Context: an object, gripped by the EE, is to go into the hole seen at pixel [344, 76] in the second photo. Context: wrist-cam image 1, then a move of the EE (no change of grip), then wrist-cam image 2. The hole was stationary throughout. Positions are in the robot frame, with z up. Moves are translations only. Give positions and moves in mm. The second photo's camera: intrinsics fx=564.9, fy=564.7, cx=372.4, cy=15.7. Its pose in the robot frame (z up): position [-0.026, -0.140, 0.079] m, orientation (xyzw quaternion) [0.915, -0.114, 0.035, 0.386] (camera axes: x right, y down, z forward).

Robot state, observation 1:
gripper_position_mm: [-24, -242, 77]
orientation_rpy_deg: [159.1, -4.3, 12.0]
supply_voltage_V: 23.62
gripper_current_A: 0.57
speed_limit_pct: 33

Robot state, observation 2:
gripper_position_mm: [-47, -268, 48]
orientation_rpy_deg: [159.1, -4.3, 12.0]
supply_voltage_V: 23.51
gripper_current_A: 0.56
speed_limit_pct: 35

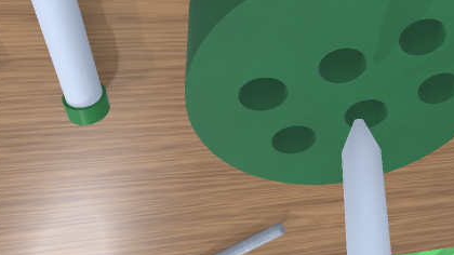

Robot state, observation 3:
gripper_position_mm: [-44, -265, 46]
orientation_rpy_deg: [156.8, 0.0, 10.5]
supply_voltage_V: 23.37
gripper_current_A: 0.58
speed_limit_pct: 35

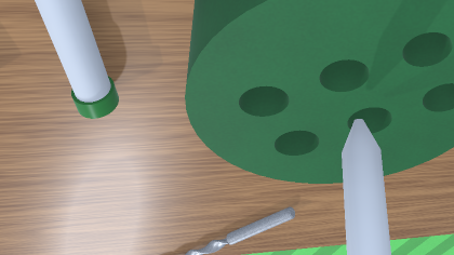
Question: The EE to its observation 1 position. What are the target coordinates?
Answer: [-24, -242, 77]

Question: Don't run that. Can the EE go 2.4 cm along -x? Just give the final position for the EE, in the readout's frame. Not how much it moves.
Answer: [-68, -265, 46]
